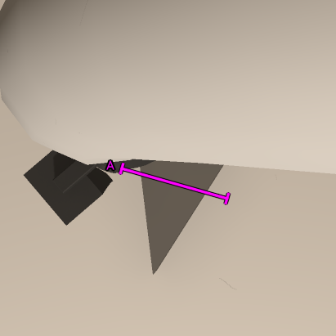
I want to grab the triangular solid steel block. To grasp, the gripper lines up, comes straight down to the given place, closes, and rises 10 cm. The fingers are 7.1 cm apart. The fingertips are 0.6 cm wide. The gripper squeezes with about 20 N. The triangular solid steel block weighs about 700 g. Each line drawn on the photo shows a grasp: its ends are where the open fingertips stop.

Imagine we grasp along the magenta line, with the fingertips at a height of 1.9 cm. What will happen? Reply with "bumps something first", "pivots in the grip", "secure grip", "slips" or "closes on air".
secure grip
